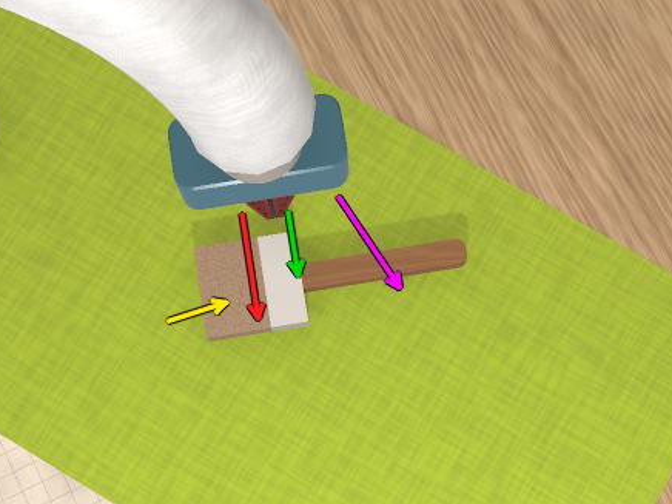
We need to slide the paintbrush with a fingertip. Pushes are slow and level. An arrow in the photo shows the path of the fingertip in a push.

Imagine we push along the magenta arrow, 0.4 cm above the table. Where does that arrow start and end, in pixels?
From (338, 197) to (399, 287)

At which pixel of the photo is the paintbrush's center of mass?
(297, 279)

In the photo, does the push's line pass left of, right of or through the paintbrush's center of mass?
Right of it

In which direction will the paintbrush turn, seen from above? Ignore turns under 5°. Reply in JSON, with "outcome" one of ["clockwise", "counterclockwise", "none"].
{"outcome": "clockwise"}
